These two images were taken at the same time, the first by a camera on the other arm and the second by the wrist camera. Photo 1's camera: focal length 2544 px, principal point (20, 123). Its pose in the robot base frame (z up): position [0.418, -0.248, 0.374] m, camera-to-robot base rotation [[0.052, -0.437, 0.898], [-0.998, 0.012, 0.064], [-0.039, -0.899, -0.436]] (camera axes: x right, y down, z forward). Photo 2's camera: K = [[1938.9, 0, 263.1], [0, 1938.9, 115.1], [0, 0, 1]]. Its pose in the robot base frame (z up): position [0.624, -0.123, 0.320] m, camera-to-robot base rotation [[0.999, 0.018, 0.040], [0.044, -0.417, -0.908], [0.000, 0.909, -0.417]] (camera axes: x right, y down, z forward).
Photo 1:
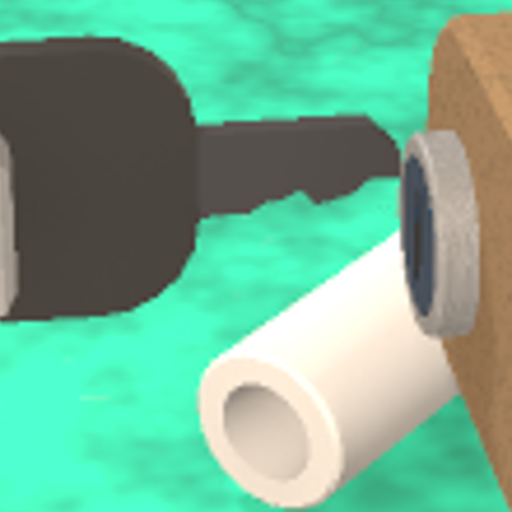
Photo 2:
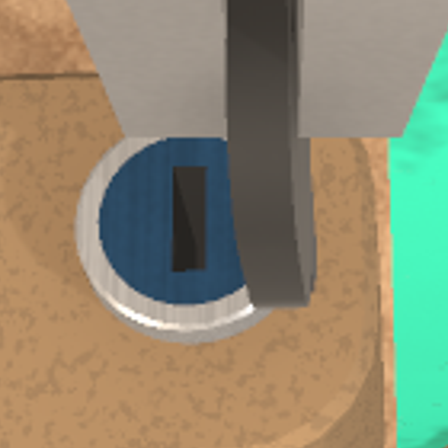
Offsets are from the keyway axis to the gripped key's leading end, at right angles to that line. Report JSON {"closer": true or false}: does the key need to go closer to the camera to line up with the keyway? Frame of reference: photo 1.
{"closer": true}
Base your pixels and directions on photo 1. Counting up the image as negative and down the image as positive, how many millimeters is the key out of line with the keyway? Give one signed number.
-7.2 mm
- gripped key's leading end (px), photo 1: (398, 159)
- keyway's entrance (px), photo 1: (418, 235)
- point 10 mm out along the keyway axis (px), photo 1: (310, 242)
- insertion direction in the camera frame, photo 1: [1.00, -0.06, 0.04]
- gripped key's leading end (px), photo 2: (300, 253)
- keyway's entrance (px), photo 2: (189, 218)
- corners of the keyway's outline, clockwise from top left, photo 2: (173, 166), (207, 166), (205, 270), (171, 271)
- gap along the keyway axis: 0.02 cm
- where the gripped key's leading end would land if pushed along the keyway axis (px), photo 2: (300, 253)
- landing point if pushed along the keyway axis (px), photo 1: (399, 159)
